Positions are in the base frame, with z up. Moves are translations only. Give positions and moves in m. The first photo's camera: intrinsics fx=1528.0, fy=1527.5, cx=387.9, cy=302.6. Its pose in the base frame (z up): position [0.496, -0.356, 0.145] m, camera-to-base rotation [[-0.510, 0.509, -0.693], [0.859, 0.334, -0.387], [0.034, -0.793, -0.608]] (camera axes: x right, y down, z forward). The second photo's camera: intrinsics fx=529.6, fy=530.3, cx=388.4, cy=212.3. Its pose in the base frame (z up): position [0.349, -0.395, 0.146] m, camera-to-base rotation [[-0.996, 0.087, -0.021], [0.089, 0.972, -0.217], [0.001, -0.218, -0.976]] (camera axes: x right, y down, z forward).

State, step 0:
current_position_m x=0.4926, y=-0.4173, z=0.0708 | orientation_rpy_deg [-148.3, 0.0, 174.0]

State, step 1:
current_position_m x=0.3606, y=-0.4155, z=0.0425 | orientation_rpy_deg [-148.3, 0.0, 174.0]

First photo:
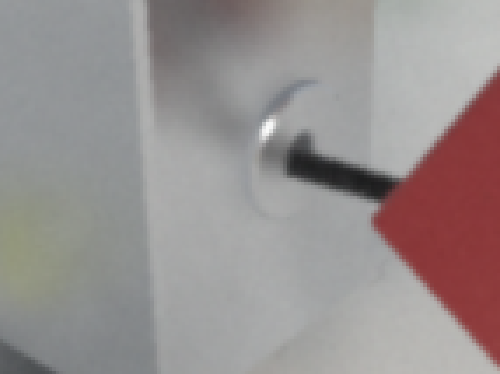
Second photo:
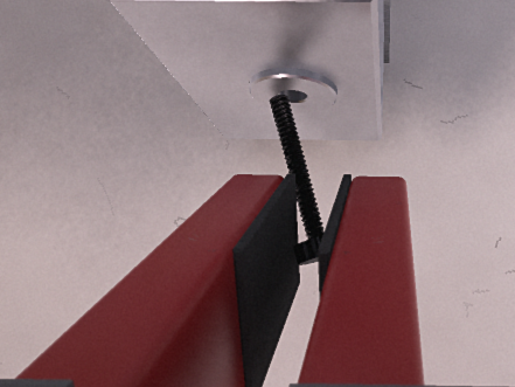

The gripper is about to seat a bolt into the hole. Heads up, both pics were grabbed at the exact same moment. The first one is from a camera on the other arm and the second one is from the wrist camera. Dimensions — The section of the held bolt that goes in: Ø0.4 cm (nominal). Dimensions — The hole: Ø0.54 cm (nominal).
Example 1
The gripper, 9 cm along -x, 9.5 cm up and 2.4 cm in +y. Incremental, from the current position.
x=-0.0900, y=0.0240, z=0.0950

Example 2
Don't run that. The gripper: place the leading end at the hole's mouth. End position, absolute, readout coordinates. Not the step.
x=0.3577, y=-0.4159, z=0.0419
